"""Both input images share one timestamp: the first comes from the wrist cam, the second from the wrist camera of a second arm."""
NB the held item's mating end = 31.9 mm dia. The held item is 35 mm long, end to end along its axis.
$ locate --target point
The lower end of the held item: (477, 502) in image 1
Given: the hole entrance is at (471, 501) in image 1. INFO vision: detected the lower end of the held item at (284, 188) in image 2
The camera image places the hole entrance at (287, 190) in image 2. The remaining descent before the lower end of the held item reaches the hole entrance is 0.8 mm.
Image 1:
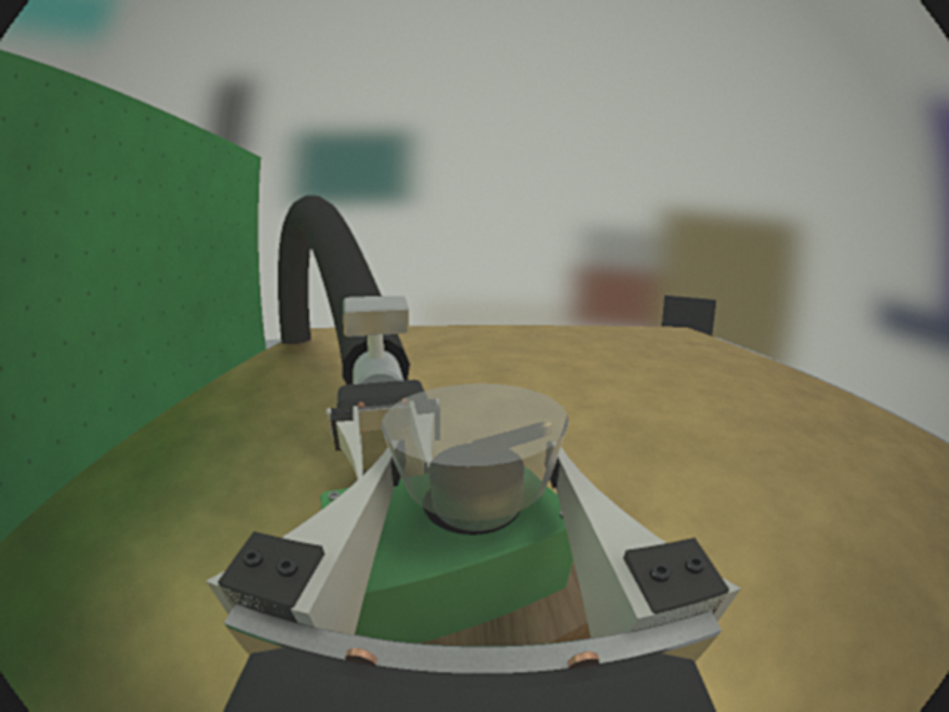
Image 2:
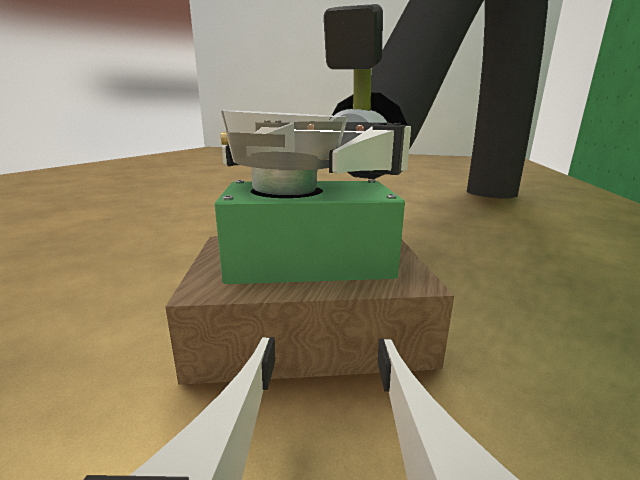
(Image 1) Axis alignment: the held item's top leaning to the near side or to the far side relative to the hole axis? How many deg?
0°

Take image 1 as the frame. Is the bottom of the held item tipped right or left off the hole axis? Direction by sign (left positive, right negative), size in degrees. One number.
-2

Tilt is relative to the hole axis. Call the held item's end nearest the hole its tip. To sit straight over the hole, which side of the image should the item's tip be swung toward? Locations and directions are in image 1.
Left

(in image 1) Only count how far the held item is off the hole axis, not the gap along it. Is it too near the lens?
Yes

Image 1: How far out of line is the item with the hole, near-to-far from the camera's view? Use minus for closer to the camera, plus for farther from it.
-1.3 mm

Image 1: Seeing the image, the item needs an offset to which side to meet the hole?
The left
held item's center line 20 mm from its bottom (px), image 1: (476, 455)
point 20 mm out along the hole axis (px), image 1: (472, 455)
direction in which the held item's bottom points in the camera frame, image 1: [0.03, 0.96, 0.26]
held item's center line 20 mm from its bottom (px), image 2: (284, 146)
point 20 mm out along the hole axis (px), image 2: (286, 148)
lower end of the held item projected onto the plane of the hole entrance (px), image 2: (284, 189)
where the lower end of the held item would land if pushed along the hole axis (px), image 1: (477, 503)
